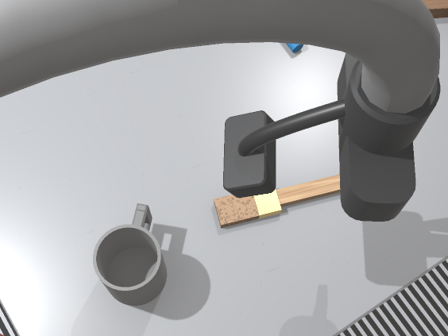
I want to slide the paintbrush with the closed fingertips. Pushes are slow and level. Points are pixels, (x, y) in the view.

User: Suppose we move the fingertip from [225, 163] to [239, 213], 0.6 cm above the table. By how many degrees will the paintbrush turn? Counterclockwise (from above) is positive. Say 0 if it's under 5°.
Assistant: 20

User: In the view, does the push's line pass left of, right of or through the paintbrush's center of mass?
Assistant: Left of it

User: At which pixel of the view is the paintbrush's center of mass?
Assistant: [274, 199]

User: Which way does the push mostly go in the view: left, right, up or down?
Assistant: down
